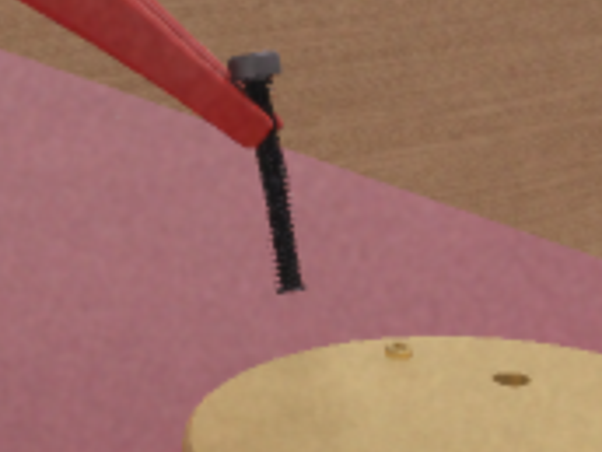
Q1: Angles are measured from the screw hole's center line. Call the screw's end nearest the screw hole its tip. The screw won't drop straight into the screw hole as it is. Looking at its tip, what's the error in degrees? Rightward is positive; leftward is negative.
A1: +12°

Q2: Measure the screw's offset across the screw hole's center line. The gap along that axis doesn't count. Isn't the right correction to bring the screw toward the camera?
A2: Yes

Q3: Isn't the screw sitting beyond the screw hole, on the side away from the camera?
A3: Yes

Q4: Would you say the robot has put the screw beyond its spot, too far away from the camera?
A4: Yes

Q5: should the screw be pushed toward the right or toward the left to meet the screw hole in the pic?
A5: toward the right

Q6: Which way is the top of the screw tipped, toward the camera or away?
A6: away

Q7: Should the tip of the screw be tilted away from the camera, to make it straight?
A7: Yes
